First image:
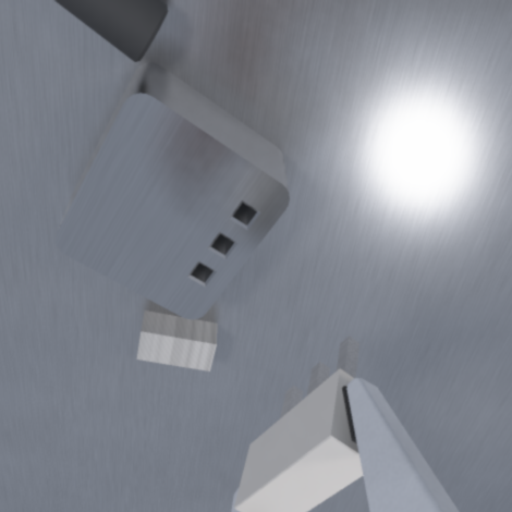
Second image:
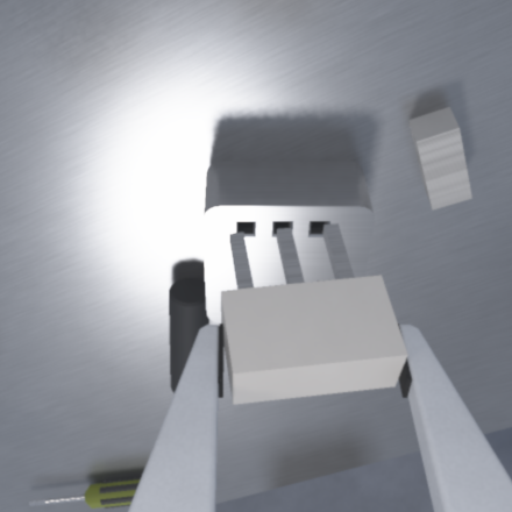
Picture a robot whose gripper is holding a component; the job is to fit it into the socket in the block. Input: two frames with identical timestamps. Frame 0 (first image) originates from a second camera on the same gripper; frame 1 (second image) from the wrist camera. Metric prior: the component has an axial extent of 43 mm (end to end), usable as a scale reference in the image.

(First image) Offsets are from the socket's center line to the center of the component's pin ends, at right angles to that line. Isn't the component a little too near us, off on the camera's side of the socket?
No
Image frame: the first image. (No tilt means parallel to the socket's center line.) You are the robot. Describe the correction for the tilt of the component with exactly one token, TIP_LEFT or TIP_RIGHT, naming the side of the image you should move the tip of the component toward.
TIP_LEFT
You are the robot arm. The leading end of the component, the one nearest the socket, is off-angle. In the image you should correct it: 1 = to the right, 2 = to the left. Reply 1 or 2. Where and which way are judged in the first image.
2
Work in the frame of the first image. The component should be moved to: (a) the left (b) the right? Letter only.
a
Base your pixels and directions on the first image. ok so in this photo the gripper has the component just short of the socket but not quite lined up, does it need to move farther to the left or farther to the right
farther to the left
